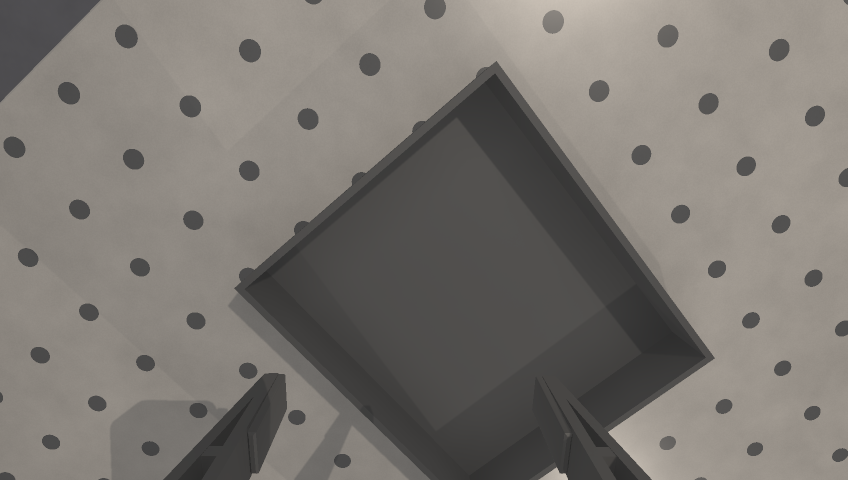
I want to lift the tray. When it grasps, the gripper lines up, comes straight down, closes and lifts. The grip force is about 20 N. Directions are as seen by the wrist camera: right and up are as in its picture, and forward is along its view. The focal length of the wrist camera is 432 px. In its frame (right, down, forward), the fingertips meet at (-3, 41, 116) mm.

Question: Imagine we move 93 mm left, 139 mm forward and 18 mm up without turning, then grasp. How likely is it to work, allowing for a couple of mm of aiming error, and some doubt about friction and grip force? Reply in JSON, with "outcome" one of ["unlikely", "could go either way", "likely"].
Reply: {"outcome": "likely"}
